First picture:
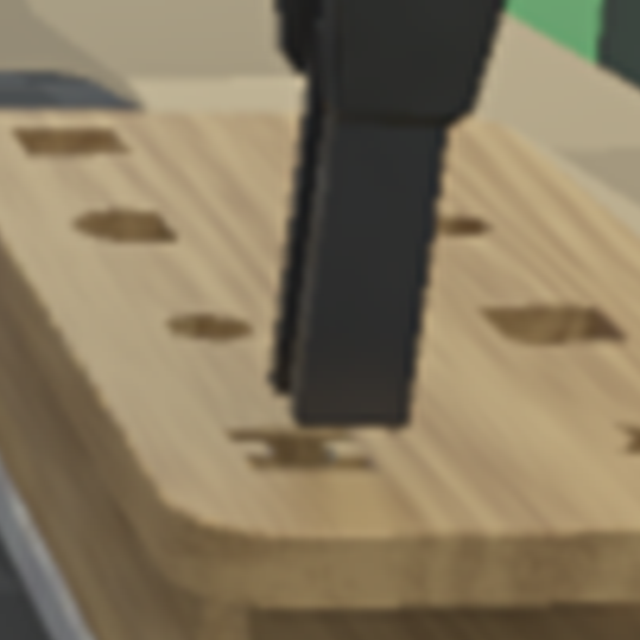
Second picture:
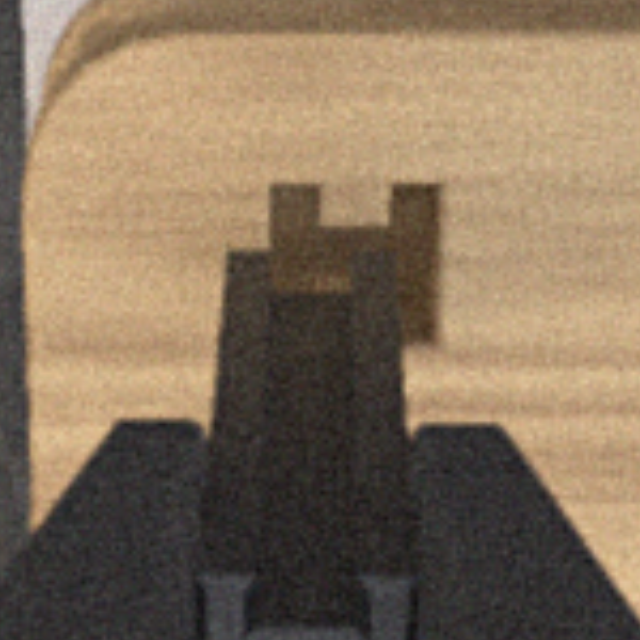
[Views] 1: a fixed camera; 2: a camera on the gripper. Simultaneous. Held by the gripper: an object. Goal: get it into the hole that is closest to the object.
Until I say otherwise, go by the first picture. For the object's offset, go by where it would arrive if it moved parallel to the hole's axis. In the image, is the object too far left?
No
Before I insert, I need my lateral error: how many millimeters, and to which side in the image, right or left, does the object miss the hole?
3.2 mm, right
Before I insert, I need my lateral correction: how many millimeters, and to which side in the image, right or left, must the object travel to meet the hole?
3.2 mm, left
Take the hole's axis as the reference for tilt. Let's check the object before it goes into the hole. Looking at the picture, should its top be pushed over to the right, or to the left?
Left
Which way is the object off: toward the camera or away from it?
Toward the camera, 2.4 mm.
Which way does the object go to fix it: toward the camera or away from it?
Away from the camera, 2.4 mm.
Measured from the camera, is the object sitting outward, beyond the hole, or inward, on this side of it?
Inward
